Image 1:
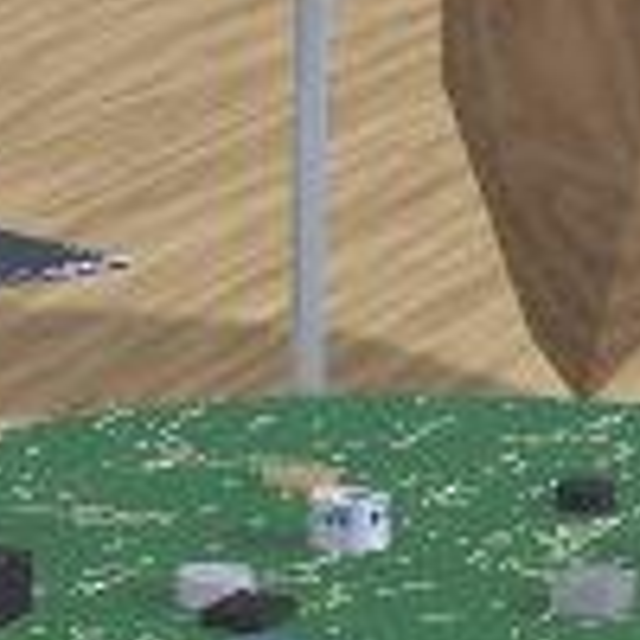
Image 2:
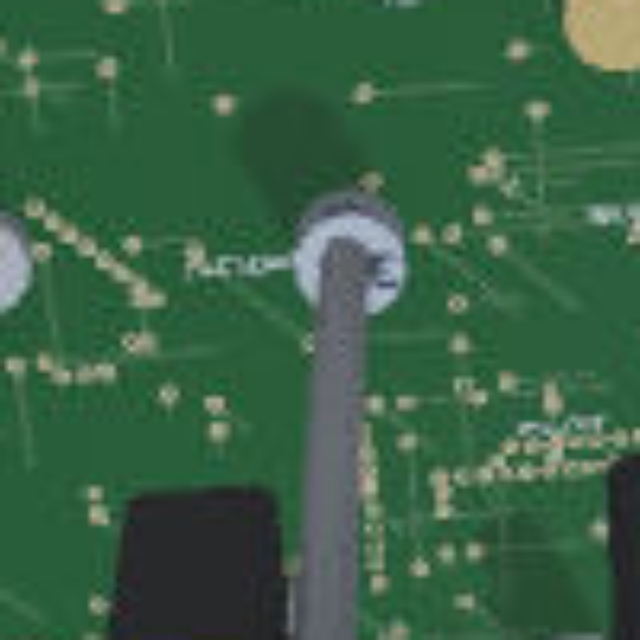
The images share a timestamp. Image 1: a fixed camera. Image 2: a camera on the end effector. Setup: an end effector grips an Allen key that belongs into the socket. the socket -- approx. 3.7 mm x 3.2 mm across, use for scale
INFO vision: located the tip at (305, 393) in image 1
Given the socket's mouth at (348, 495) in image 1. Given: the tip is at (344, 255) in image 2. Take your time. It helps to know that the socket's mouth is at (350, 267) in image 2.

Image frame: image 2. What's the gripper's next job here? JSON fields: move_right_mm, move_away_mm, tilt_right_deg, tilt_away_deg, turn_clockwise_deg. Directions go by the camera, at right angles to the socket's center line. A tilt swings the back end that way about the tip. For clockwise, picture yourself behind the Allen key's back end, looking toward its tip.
{"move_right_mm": 0.4, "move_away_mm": 5.0, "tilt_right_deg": 2, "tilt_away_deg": 0, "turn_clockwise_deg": 0}
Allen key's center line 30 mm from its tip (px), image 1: (309, 98)
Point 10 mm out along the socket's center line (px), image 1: (351, 398)
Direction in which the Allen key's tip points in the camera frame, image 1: [-0.06, 0.95, 0.30]
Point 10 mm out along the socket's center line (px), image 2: (351, 325)
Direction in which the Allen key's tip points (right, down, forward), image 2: [-0.01, -0.54, 0.84]
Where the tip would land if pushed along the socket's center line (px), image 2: (343, 200)
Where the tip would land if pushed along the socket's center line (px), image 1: (303, 489)
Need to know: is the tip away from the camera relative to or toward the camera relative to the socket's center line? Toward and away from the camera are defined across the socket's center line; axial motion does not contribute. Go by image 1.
Away
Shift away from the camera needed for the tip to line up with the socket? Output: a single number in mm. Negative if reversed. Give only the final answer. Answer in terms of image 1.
-2.1
